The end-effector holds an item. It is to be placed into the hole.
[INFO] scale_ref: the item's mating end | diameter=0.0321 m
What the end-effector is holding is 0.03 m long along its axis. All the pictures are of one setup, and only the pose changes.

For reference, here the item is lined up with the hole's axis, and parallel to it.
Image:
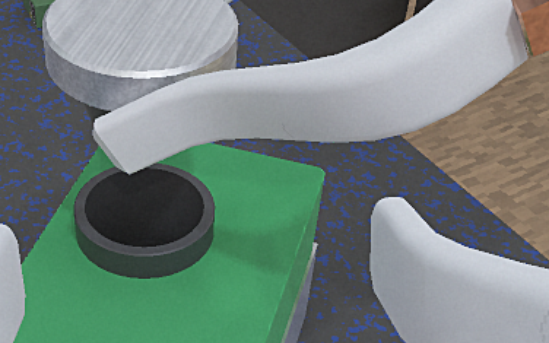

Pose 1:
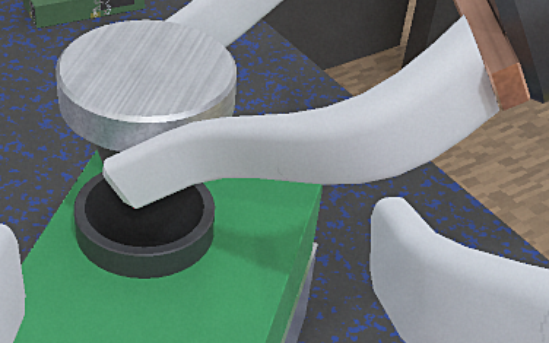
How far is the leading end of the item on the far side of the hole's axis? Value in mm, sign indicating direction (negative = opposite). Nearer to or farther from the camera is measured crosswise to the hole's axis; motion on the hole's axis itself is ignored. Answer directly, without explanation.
7.1
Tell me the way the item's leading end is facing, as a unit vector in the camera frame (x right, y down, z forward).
[-0.04, 0.68, 0.73]

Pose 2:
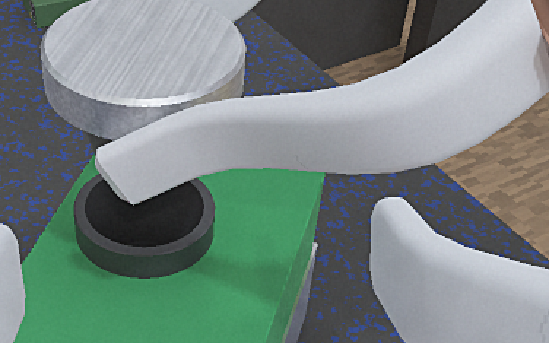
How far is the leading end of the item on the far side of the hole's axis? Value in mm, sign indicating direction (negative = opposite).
-12.1
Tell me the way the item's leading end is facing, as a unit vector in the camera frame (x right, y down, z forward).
[-0.04, 0.68, 0.73]

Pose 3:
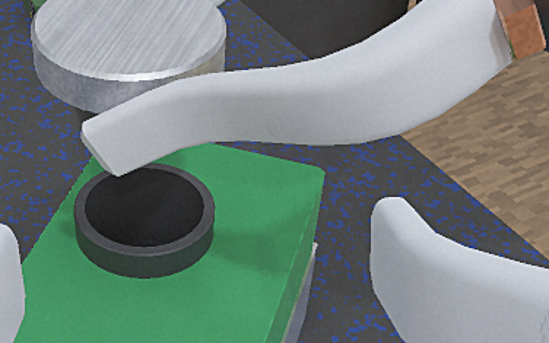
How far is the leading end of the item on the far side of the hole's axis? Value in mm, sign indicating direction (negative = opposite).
0.4
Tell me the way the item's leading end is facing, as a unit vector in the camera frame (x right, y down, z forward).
[-0.04, 0.68, 0.73]

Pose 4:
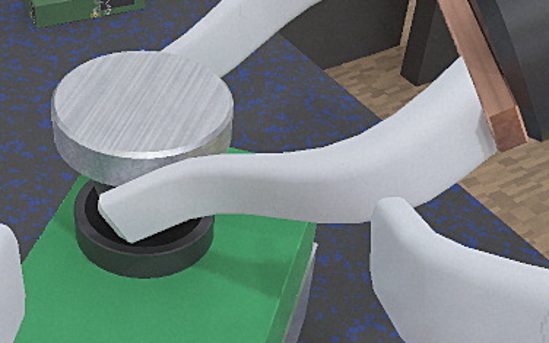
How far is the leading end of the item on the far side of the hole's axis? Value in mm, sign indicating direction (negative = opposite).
-0.3
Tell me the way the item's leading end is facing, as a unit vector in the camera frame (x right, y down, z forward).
[-0.04, 0.68, 0.73]

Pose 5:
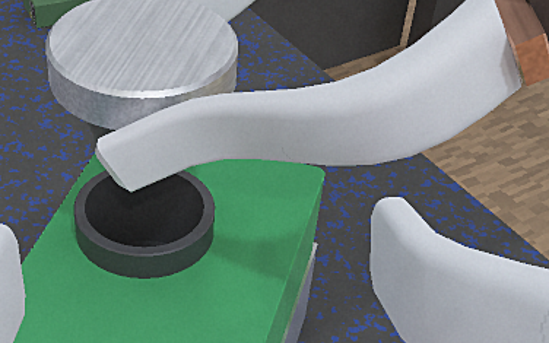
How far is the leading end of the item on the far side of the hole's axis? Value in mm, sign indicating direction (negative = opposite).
0.1
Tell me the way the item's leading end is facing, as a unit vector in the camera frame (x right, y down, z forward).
[-0.04, 0.68, 0.73]

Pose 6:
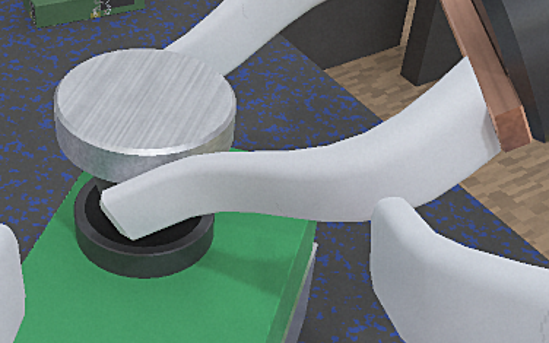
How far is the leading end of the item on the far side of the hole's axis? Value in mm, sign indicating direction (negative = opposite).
0.0
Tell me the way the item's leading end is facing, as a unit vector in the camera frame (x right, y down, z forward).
[-0.05, 0.69, 0.73]

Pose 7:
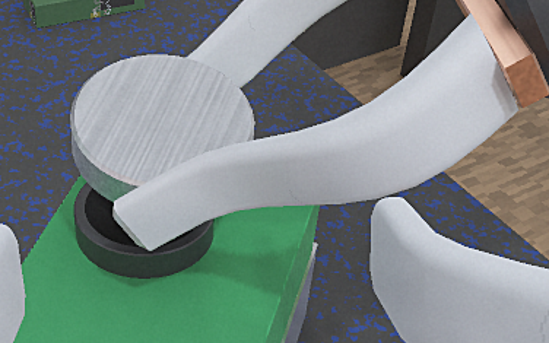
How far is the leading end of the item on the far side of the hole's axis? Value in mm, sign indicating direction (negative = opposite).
-0.8
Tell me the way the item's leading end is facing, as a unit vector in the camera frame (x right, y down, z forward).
[-0.09, 0.55, 0.83]
